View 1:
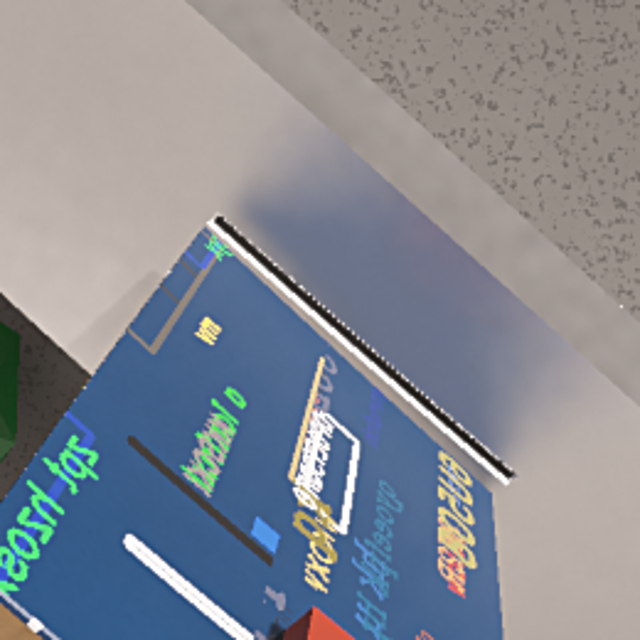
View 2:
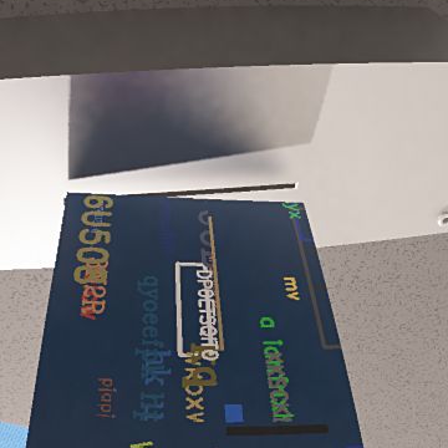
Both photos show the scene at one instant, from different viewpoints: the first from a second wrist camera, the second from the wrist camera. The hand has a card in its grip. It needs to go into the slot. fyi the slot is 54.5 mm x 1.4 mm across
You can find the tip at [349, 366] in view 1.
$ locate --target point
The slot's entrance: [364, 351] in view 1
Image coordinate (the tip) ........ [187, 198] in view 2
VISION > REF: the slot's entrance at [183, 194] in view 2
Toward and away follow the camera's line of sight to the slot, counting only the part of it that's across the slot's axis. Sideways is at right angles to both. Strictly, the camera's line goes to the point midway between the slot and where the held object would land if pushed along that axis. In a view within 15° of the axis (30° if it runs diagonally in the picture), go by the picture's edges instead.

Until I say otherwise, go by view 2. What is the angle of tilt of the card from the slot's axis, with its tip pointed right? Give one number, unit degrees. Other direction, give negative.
+6
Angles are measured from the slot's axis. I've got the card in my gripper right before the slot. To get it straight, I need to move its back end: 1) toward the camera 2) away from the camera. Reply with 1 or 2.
1
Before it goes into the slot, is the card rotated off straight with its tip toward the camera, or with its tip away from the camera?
It's rotated with its tip toward the camera.
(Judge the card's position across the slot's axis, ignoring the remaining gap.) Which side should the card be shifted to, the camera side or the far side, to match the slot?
The far side, 1.4 mm.
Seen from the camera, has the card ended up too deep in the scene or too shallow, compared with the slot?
Too shallow
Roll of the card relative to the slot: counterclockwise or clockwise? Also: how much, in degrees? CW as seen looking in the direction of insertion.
4 degrees clockwise
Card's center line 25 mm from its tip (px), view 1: [334, 445]
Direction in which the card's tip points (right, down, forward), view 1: [0.00, -0.29, 0.96]
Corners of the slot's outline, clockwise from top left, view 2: [68, 198], [292, 184], [292, 189], [69, 203]
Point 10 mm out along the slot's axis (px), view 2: [189, 221]
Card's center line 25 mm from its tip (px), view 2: [192, 282]
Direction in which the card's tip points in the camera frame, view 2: [0.03, -0.59, 0.81]
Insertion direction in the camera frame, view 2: [-0.06, -0.52, 0.85]
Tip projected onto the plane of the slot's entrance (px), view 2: [184, 189]
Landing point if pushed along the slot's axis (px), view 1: [355, 356]
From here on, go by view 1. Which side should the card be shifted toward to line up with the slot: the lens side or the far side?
the lens side
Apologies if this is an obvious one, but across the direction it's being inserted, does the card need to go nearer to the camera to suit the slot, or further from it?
nearer
